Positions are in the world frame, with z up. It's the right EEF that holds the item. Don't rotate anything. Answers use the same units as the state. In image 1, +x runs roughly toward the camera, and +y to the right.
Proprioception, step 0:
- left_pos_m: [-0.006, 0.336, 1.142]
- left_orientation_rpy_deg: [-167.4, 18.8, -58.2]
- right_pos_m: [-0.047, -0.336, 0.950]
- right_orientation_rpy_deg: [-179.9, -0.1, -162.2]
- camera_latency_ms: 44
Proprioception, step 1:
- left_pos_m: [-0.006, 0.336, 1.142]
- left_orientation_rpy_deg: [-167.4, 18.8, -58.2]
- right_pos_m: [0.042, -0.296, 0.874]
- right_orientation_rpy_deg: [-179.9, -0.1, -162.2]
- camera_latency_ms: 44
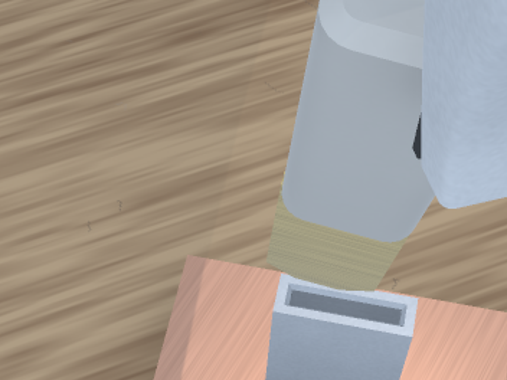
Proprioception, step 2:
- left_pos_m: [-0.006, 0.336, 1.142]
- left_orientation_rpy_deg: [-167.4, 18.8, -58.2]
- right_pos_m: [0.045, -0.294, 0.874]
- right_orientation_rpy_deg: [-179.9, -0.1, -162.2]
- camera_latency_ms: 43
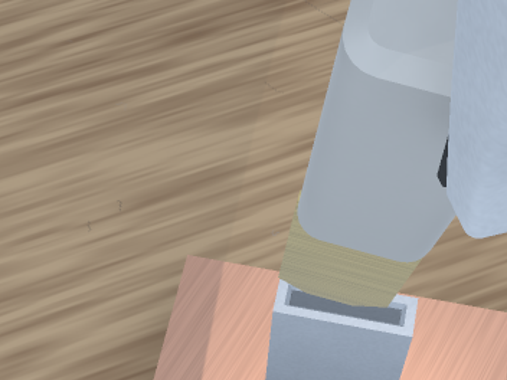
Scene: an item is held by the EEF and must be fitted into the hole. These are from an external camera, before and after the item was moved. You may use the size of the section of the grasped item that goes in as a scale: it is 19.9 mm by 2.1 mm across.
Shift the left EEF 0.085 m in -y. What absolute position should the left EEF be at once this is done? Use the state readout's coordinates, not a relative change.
[-0.006, 0.251, 1.142]
